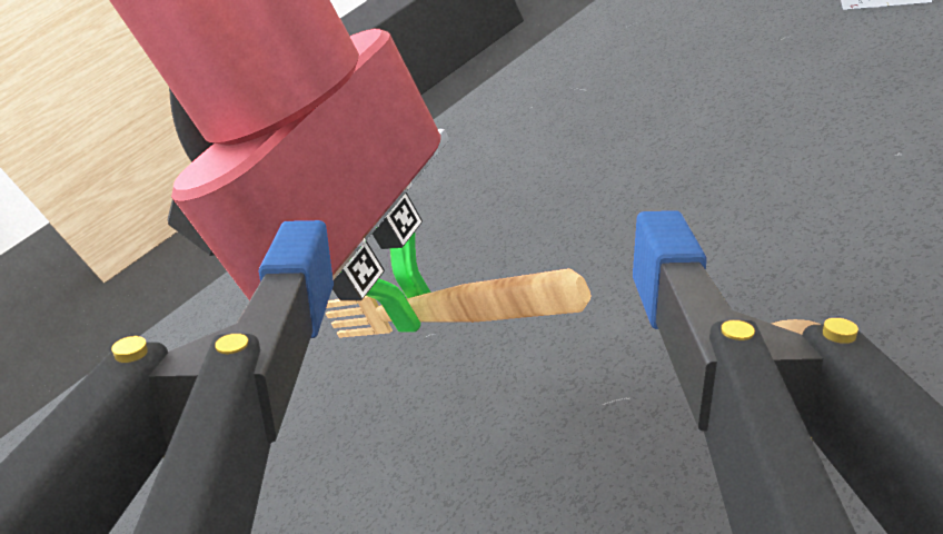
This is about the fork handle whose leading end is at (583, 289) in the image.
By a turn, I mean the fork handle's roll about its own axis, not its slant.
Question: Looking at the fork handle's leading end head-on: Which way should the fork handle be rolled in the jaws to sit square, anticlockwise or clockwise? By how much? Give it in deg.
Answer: 11° anticlockwise

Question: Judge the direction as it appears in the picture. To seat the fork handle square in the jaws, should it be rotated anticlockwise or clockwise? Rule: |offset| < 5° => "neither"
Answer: Anticlockwise
